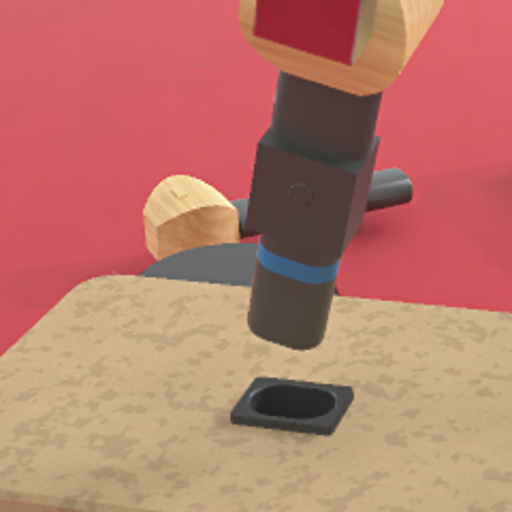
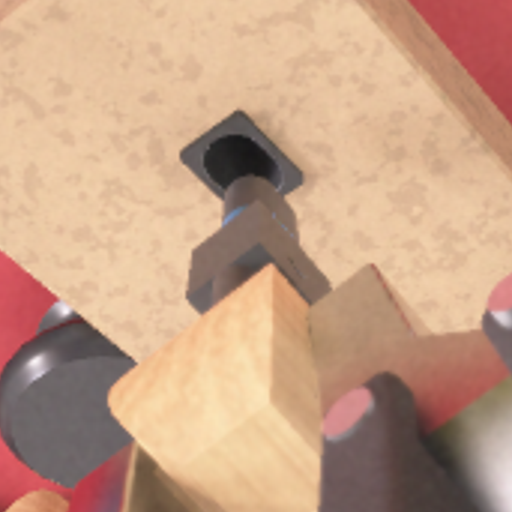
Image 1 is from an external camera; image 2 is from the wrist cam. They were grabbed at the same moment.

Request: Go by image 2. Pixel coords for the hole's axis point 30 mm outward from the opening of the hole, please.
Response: (252, 287)
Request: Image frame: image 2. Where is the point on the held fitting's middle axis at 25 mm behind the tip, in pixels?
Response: (261, 275)
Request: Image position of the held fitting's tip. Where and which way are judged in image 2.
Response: (260, 211)
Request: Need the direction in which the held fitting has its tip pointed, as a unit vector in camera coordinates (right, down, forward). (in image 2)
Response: [0.00, -0.22, 0.97]
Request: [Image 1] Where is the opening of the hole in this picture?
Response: (292, 400)
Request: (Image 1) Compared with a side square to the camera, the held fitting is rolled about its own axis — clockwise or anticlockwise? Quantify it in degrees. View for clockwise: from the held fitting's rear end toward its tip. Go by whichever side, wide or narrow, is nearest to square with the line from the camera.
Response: 13° clockwise
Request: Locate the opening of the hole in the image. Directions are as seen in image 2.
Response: (242, 170)
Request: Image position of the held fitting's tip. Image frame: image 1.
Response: (285, 329)
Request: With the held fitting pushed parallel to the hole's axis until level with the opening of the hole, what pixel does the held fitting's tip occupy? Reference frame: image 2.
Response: (254, 156)
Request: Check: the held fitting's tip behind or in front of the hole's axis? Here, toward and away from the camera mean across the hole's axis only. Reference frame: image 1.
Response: In front
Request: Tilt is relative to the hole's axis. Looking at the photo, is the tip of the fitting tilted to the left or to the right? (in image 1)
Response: To the left.
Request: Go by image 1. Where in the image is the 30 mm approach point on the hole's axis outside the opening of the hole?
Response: (282, 239)
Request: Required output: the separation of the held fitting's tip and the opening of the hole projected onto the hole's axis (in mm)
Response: 15.3
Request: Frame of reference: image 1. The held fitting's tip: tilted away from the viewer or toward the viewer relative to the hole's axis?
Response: Away
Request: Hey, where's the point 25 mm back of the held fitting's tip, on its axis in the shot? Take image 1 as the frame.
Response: (308, 206)
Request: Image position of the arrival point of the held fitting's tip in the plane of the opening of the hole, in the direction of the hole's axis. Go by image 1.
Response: (290, 410)
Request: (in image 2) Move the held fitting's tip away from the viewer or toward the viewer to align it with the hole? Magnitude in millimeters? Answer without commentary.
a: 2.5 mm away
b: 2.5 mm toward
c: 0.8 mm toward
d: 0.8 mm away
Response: a
